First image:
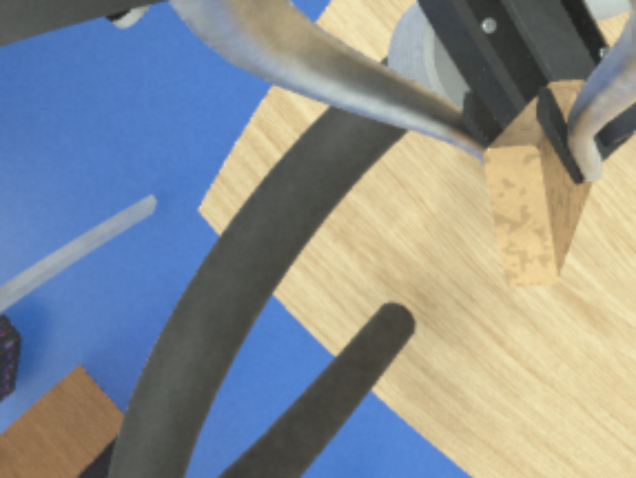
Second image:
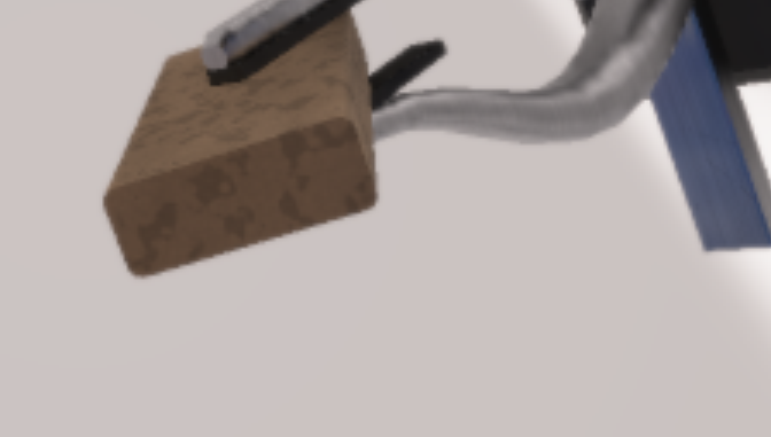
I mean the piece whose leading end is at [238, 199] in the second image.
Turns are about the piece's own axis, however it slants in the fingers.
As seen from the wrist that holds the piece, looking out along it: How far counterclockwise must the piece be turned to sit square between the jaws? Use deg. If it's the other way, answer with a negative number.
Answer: -3

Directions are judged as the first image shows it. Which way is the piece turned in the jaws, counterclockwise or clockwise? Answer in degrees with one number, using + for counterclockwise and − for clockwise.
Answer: 3

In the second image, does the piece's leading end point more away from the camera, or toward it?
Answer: toward

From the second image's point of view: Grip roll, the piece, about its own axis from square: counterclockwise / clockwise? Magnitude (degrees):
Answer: clockwise, 3°
